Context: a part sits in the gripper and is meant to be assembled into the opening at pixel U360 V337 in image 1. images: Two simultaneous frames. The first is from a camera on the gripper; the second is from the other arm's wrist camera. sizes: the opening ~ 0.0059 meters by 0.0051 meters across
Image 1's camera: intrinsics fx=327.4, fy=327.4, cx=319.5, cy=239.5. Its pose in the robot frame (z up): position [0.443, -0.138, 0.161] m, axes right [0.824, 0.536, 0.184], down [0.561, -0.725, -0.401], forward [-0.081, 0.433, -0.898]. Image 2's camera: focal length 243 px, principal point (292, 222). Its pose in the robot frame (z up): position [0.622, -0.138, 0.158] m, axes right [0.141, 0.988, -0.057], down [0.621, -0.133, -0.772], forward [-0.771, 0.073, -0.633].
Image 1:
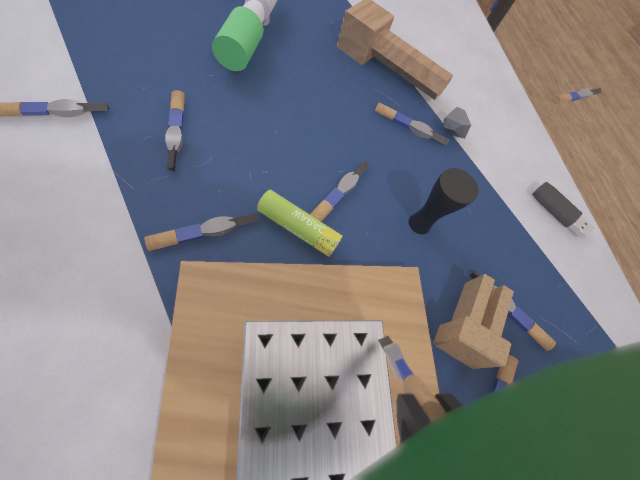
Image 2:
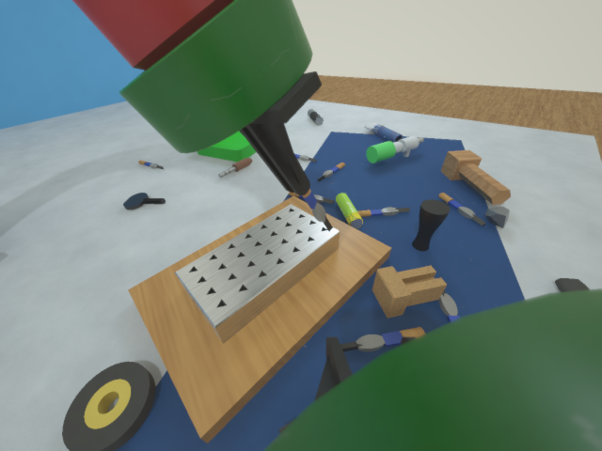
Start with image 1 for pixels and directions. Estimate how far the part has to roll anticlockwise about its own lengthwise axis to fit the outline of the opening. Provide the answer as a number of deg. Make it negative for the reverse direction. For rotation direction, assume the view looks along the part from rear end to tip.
-23

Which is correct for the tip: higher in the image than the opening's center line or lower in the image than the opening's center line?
Lower

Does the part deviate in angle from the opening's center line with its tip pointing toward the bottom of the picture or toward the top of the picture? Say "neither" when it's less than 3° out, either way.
Up

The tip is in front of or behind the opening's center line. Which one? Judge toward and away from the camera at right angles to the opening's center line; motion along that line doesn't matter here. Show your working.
Image 1: tip at (384, 340), opening at (360, 337)
Image 2: tip at (330, 229), opening at (324, 229)
Let g be the gap along the axis, d the offset away from image 1's camera, and s the offset downward in image 1
s ≈ 4.5 mm
In image 1 it looks 8.3 mm out along the axis: 0.32 g + 0.94 d - 0.04 s = 8.3
In image 2 it looks 0.2 mm out along the axis: 0.76 g - 0.24 d - 0.61 s = 0.2
Solving: g = 6.1 mm, d = 7.0 mm
=> Behind

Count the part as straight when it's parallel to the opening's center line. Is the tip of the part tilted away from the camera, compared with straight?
Yes

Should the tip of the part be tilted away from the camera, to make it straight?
No
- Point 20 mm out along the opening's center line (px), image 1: (376, 330)
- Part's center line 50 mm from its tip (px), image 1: (421, 398)
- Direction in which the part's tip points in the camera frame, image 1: [0.00, 0.00, 1.00]
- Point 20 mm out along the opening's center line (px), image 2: (324, 210)
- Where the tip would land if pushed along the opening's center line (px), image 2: (329, 235)
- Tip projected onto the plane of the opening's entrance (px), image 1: (379, 342)

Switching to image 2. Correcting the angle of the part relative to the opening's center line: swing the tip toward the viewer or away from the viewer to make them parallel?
Toward

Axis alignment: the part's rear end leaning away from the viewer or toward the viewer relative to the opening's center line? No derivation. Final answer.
Toward
